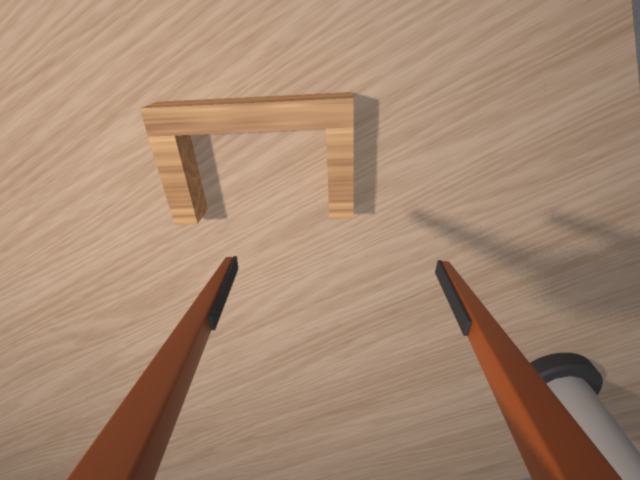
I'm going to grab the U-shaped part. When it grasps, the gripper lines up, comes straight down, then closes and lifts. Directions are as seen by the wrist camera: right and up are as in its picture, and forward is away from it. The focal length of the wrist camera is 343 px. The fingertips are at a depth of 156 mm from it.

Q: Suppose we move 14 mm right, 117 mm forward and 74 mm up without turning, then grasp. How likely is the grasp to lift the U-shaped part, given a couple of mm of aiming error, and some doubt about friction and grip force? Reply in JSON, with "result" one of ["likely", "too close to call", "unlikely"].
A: {"result": "likely"}
